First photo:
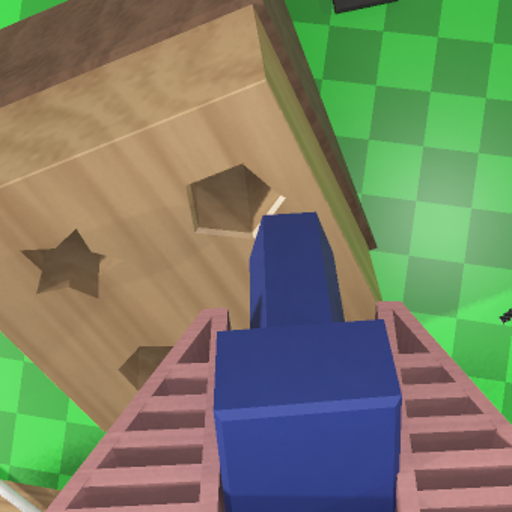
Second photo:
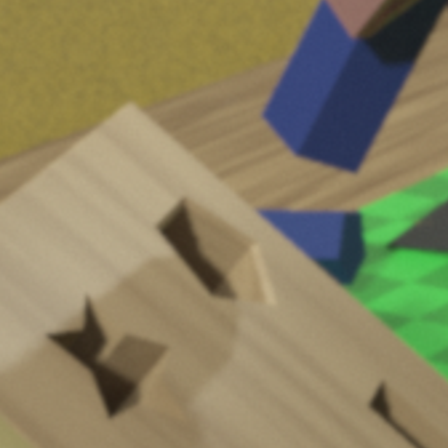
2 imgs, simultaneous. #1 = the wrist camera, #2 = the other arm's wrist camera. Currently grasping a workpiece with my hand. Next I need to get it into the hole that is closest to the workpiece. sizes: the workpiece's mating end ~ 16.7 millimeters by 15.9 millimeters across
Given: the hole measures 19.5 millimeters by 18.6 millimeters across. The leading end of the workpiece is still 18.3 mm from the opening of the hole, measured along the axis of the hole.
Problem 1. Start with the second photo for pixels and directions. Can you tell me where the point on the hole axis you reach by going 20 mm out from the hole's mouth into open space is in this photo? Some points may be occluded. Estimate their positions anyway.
(299, 153)

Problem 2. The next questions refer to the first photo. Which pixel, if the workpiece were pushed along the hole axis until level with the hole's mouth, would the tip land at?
(280, 186)

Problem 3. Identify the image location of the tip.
(291, 244)

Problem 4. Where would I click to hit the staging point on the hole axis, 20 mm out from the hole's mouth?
(239, 269)

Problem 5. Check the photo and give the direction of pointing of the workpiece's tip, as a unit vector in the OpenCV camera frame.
[-0.10, -0.50, 0.86]

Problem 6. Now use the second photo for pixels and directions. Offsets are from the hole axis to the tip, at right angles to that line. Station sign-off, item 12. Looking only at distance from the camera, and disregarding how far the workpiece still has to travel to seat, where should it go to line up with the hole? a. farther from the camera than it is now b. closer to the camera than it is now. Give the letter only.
b

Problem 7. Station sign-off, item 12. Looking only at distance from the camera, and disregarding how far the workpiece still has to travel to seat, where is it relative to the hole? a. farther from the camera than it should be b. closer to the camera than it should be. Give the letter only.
a

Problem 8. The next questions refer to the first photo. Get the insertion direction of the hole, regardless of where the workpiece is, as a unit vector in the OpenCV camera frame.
[-0.16, -0.64, 0.75]

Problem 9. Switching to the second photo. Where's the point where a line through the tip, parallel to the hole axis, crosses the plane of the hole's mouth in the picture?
(241, 227)

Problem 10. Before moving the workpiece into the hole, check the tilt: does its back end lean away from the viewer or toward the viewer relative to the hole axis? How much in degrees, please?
0°

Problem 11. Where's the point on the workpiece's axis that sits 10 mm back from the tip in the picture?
(343, 83)

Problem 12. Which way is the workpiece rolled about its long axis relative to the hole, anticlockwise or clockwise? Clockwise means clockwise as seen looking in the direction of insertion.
clockwise

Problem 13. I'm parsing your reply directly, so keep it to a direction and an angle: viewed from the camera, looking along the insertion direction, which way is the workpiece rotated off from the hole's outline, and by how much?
clockwise 20°

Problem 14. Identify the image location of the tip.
(313, 139)

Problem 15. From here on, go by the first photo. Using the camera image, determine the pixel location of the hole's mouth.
(233, 204)

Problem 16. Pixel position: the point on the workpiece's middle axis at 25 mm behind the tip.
(298, 322)

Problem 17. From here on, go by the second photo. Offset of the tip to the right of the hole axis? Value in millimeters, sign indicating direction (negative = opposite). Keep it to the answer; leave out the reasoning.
0.4

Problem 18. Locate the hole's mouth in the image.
(217, 252)

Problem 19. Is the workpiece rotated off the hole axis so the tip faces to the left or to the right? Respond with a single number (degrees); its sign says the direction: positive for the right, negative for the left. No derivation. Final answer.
11

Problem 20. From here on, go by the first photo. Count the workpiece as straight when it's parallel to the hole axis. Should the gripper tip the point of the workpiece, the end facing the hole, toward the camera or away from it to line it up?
Toward the camera

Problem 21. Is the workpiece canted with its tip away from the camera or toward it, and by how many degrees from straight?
Tip away from the camera, 11°
